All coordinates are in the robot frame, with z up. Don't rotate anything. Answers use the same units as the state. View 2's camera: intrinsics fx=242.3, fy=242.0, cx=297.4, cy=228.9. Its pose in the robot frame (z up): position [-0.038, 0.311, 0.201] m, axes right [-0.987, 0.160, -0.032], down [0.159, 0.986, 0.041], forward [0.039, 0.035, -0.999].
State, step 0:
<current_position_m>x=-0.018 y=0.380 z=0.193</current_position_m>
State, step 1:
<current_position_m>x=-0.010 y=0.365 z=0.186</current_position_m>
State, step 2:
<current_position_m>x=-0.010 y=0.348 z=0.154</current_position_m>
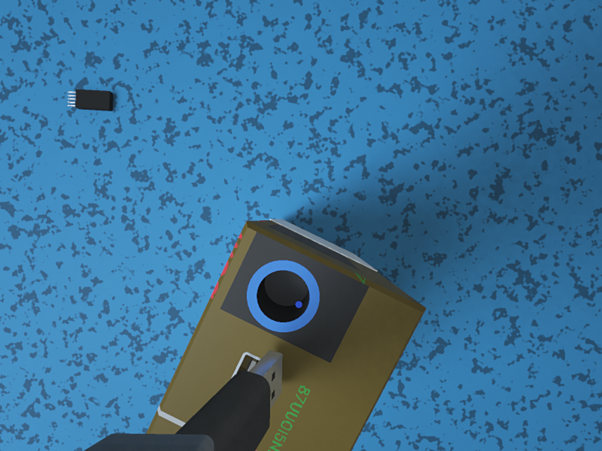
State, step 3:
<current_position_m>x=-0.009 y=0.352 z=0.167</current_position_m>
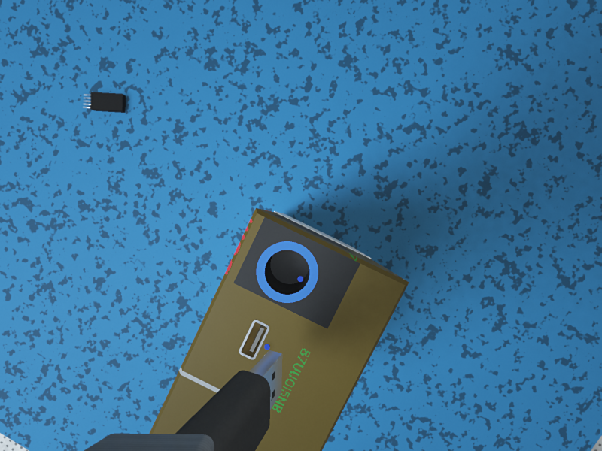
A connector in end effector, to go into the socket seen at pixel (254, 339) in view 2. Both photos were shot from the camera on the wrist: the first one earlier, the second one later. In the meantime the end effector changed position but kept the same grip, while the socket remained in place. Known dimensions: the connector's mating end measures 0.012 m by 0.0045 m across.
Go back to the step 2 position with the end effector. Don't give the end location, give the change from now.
x=-0.001 y=-0.004 z=-0.013
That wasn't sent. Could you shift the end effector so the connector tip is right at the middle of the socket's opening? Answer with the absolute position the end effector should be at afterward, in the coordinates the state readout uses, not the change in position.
x=0.000 y=0.349 z=0.152
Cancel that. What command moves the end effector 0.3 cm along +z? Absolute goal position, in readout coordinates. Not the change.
x=-0.009 y=0.352 z=0.170
